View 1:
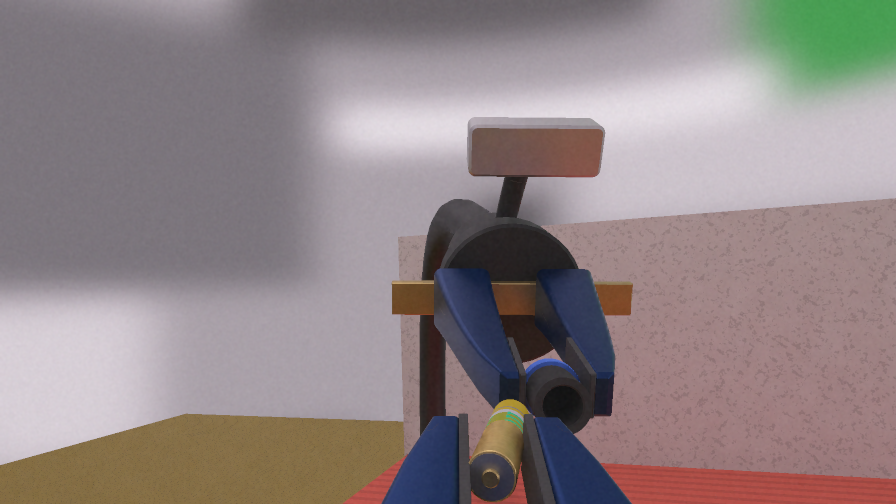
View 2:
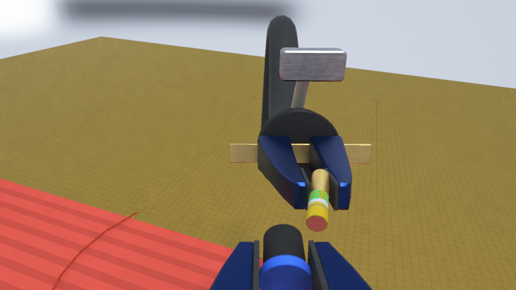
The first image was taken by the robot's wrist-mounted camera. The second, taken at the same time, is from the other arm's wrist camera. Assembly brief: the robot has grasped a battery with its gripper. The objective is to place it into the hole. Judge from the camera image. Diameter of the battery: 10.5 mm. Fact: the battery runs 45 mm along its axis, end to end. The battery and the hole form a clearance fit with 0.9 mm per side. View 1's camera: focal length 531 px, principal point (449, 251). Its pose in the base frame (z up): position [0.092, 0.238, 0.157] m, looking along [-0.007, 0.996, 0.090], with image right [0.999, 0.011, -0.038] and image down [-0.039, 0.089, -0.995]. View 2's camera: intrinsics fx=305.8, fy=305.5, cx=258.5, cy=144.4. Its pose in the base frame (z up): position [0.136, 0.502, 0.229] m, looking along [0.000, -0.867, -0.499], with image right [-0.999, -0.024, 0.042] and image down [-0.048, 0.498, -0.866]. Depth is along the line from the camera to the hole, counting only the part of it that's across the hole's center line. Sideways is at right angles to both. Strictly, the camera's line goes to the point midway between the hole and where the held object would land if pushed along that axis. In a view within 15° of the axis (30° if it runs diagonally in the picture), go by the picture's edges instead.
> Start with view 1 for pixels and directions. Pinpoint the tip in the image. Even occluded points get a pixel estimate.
(511, 417)
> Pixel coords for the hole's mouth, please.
(563, 406)
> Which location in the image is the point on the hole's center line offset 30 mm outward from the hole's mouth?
(588, 439)
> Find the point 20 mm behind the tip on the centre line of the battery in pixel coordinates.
(503, 439)
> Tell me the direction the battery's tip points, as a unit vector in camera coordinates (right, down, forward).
[0.21, 0.03, 0.98]
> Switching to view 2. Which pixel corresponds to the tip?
(316, 223)
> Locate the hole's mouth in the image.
(282, 239)
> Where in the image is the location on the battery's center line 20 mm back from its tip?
(318, 199)
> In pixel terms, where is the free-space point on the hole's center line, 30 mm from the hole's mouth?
(280, 199)
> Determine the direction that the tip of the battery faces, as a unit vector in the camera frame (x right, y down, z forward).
[-0.22, 0.44, -0.87]
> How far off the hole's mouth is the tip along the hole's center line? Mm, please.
11.0 mm
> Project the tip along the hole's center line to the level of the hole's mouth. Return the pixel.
(320, 240)
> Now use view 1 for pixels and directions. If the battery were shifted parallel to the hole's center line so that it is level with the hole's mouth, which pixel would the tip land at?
(507, 407)
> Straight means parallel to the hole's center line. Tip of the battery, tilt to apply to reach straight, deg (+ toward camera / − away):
6°
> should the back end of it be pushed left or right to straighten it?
right
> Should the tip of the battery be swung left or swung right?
It should be swung left.
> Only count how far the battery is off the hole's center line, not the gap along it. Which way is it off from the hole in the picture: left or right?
Left
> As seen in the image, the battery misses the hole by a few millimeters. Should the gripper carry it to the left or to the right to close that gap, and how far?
To the right, 14.9 mm
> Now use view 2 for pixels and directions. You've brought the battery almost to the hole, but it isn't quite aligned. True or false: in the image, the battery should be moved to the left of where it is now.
True
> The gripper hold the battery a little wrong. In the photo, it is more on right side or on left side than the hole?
Right side
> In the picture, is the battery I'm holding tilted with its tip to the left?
Yes
